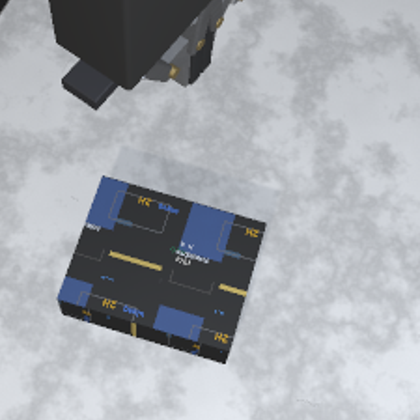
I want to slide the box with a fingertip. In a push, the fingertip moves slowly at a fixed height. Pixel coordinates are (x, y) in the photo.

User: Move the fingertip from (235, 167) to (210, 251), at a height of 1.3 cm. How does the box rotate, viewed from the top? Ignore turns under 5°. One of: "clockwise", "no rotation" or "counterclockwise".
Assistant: clockwise
